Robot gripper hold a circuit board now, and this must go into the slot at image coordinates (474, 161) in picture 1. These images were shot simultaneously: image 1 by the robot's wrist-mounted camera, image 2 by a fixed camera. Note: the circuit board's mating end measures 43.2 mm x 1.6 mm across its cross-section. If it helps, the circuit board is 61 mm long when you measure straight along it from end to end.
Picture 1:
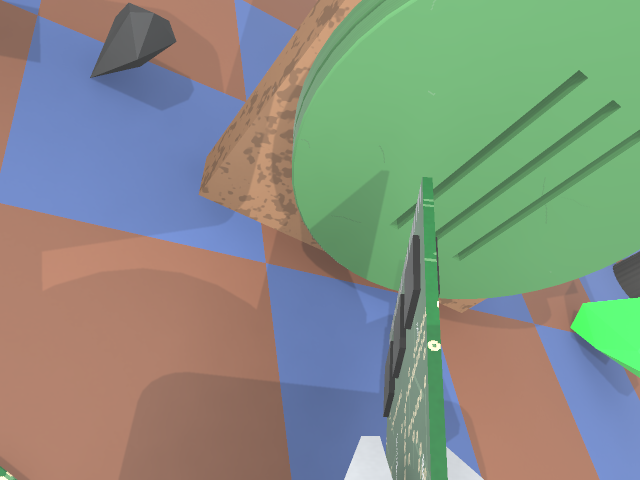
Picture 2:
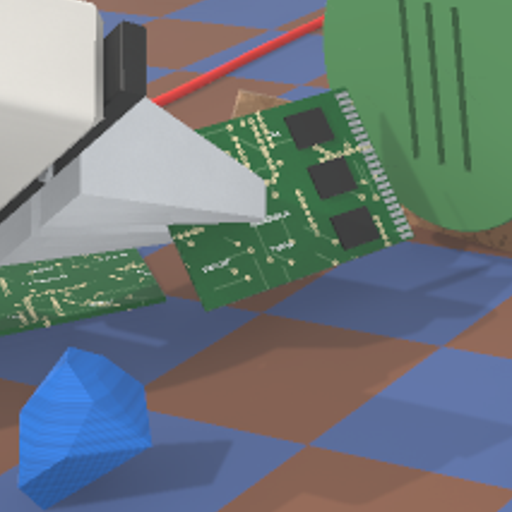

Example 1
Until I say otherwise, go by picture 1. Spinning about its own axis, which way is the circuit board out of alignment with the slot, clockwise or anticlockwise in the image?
It's out anticlockwise.
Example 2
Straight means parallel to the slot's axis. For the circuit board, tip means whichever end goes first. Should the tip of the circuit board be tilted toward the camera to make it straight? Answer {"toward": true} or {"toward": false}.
{"toward": true}
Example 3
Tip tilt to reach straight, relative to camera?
7° toward the camera.
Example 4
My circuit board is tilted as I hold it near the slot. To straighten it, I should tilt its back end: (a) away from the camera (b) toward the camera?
a
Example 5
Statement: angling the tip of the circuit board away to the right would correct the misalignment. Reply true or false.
false
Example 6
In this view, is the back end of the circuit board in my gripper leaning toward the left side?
Yes
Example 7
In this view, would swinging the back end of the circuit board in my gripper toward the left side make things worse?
Yes
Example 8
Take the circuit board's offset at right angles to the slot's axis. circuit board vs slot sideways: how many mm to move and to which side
16 mm, right
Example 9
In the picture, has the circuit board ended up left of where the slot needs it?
Yes
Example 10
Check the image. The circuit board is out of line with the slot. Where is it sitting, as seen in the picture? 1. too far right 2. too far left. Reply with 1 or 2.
2
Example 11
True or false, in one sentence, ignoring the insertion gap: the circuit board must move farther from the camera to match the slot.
False, it must not move farther from the camera.
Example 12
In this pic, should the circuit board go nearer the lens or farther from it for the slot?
Nearer
